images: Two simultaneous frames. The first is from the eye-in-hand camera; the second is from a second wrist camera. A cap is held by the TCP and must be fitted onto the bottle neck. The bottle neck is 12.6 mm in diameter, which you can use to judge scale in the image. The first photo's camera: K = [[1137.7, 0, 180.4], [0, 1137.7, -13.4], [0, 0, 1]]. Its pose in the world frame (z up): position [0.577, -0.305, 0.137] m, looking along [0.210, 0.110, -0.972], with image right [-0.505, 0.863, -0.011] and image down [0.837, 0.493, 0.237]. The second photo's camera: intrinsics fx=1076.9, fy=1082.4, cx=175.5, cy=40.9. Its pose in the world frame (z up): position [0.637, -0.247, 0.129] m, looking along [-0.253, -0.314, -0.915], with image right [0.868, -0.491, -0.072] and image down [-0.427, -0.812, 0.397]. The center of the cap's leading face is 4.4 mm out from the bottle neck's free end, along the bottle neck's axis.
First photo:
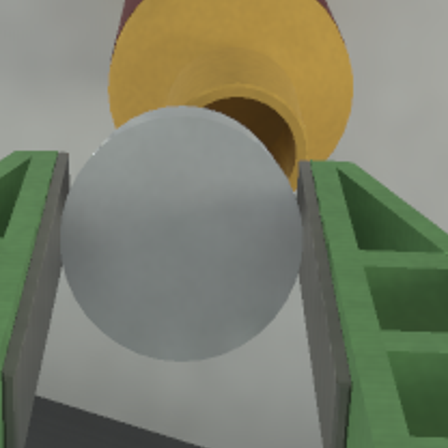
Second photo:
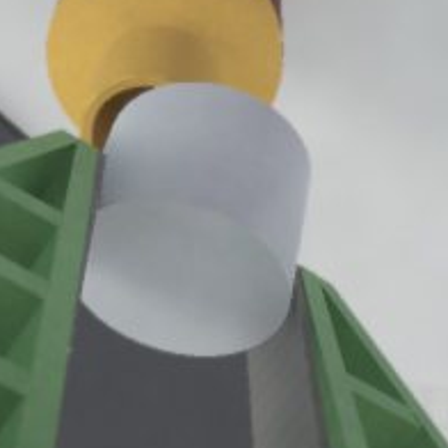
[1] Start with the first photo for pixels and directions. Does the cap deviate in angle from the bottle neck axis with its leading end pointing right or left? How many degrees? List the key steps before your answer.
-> Leading end at (182, 210)
10 mm back along its center line: (181, 230)
If it were straight, that would be at (180, 267)
The difference has a component of 2.0 px right
At about 13.36 px/mm, that's 2.0 / 13.36 = 0.1 mm
Its tail end leans asin(0.1 / 10) = 1° that way, so its leading end points left
=> Left, 1 degree

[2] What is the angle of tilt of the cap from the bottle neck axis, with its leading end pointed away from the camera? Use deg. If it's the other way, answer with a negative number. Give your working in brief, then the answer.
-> Leading end at (182, 210)
10 mm back along its center line: (181, 230)
If it were straight, that would be at (180, 267)
The difference has a component of 34.7 px closer to the camera
At about 12.26 px/mm, that's 34.7 / 12.26 = 2.8 mm
Its tail end leans asin(2.8 / 10) = 16° that way, so its leading end points farther from the camera
=> +16

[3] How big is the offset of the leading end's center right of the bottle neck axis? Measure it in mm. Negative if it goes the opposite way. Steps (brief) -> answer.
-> Leading end at (182, 210), bottle neck at (236, 153)
Gap along the axis ≈ 4.4 mm
Pushed straight on, it lands at (182, 188)
Its miss has a component of 55.1 px left
Scale that way ≈ 11.51 px/mm
Offset = 55.1 / 11.51 = 4.8 mm
=> -4.8

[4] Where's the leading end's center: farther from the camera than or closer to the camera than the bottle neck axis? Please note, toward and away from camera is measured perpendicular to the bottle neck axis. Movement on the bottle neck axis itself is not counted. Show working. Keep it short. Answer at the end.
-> The first photo: leading end at (182, 210), bottle neck at (236, 153)
The second photo: leading end at (209, 159), bottle neck at (148, 138)
Let g be the gap along the axis, d the offset away from the first photo's camera, and s the offset to the right in the first photo
s ≈ -4.8 mm
In the first photo it looks 4.3 mm out along the axis: 0.38 g + 0.92 d + 0.06 s = 4.3
In the second photo it looks 0.8 mm out along the axis: 0.49 g - 0.83 d - 0.26 s = 0.8
Solving: g = 4.4 mm, d = 3.2 mm
=> Farther

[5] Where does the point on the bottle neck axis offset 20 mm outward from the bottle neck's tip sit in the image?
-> (247, 262)

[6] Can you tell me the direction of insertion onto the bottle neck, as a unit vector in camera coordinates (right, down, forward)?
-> [0.01, -0.24, 0.97]

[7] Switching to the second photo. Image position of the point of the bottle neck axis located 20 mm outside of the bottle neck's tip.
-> (121, 270)

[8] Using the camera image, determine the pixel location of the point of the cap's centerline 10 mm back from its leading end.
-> (185, 247)

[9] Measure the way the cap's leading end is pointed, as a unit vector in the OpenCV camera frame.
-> [0.21, -0.60, 0.77]

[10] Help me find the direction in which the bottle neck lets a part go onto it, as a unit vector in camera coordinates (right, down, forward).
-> [0.07, -0.40, 0.92]

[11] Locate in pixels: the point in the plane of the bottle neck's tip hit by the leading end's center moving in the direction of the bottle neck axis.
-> (211, 135)
